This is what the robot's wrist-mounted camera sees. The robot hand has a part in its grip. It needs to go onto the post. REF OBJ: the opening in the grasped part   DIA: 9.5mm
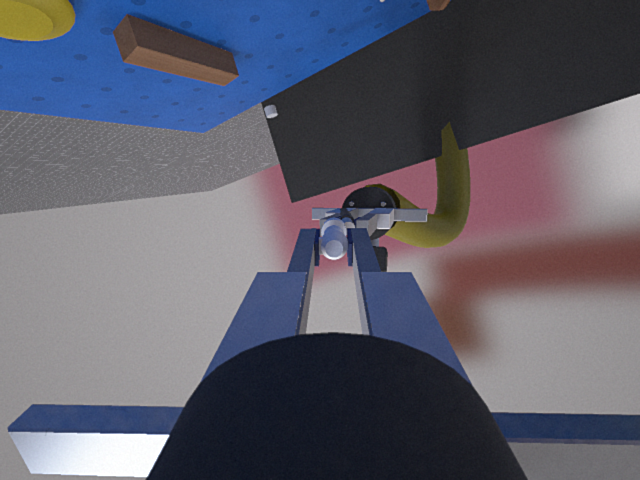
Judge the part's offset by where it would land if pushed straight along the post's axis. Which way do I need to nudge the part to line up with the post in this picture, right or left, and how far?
Right, 10.0 mm

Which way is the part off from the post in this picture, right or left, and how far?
Left, 10.0 mm

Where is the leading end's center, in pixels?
(333, 229)

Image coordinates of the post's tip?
(348, 228)

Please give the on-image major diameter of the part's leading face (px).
24 px

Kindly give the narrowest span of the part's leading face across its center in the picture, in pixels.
23 px

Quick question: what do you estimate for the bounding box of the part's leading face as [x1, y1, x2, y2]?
[322, 217, 345, 240]

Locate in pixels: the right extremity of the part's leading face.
(345, 229)

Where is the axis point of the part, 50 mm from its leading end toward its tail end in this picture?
(334, 242)

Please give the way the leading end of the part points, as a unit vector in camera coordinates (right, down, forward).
[0.04, -0.17, 0.98]

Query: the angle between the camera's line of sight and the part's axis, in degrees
8 degrees

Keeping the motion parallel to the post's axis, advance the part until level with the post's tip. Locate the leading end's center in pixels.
(333, 229)
